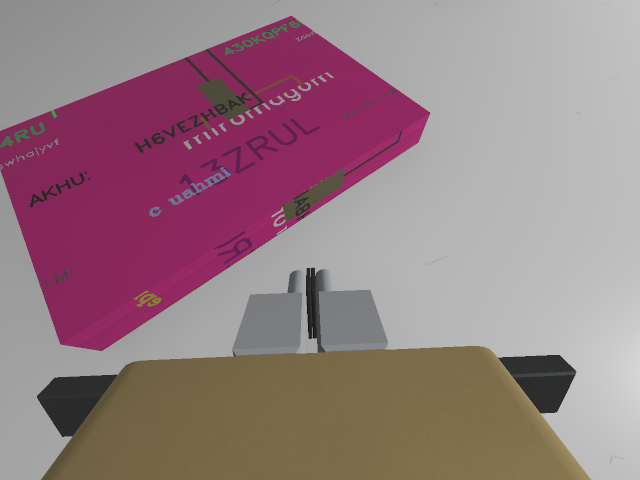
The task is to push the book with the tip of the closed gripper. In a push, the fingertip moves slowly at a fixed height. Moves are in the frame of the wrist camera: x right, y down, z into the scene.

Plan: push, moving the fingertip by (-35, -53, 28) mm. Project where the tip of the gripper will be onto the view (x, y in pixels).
(243, 173)

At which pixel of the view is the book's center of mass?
(221, 139)

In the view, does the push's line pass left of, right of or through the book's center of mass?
Through it

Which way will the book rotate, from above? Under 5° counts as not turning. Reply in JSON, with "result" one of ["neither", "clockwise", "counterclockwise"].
{"result": "neither"}

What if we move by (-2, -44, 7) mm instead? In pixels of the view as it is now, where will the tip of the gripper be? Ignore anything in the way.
(307, 183)
